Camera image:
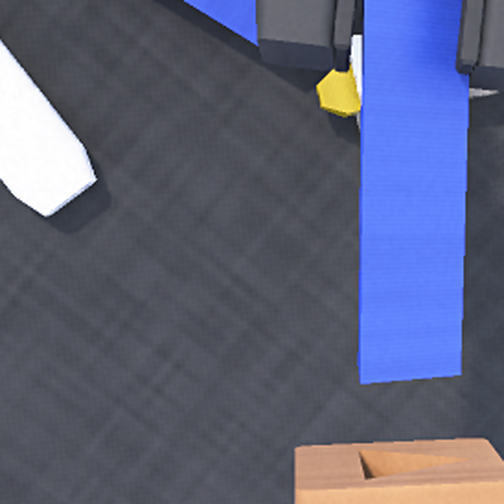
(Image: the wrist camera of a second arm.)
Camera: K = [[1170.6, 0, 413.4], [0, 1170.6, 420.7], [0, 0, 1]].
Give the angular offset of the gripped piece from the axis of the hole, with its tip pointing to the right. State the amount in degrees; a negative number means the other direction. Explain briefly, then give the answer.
Tip at (393, 374)
30 mm back along its center line: (396, 153)
If it were straight, that would be at (386, 153)
The difference has a component of 9.9 px to the right
At about 7.47 px/mm, that's 9.9 / 7.47 = 1.3 mm
Its back end leans asin(1.3 / 30) = 2° that way, so its tip points to the left
Final answer: -2

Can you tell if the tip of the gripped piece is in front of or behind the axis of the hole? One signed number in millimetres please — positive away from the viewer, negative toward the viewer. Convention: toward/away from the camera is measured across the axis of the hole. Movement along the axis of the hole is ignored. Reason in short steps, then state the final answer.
Tip at (393, 374), hole at (398, 462)
Gap along the axis ≈ 11.5 mm
Pushed straight in, it lands at (395, 455)
Its miss has a component of 7.3 px away from the viewer
Scale that way ≈ 1.68 px/mm
Offset = 7.3 / 1.68 = 4.3 mm
Final answer: +4.3

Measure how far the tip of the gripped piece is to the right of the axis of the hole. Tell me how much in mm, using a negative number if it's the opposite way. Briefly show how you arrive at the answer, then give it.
Tip at (393, 374), hole at (398, 462)
Gap along the axis ≈ 11.5 mm
Pushed straight in, it lands at (395, 455)
Its miss has a component of 3.1 px to the left
Scale that way ≈ 7.18 px/mm
Offset = 3.1 / 7.18 = 0.4 mm
Final answer: -0.4

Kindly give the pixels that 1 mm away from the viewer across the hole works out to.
1.7

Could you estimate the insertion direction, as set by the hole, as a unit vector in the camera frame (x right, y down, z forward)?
[0.02, 0.98, 0.20]

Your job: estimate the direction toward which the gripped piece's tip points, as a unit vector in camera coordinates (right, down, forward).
[-0.02, 0.98, 0.20]
